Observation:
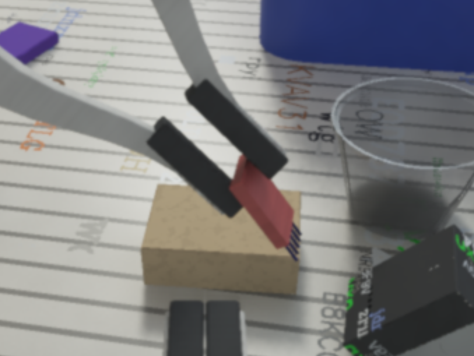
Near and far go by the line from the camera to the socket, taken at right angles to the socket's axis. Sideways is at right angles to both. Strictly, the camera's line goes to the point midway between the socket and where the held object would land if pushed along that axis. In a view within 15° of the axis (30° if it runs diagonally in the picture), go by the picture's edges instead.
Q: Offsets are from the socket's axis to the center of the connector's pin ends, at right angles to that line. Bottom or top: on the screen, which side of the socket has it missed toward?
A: bottom
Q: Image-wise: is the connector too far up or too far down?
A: Too far down
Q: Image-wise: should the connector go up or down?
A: Up
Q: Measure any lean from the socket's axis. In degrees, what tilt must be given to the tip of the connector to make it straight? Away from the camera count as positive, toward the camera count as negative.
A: -6°
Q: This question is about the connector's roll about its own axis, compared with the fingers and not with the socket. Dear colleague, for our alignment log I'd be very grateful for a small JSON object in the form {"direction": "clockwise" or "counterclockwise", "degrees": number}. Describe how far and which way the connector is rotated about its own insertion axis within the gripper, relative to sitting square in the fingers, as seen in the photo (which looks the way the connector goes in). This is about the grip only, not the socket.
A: {"direction": "clockwise", "degrees": 25}
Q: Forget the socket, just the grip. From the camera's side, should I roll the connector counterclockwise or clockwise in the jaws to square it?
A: counterclockwise
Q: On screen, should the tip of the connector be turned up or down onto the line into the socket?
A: up
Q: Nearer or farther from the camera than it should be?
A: farther
